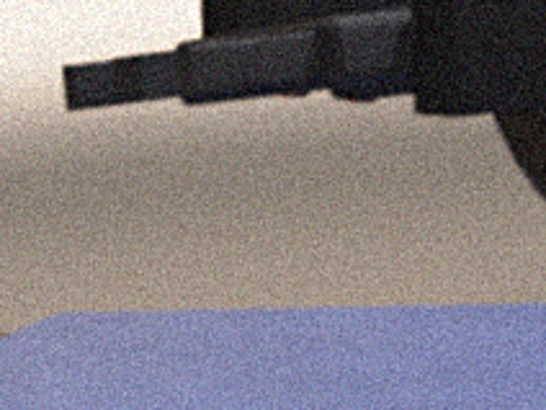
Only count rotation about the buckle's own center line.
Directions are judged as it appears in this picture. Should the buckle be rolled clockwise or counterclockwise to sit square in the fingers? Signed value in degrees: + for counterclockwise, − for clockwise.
-8
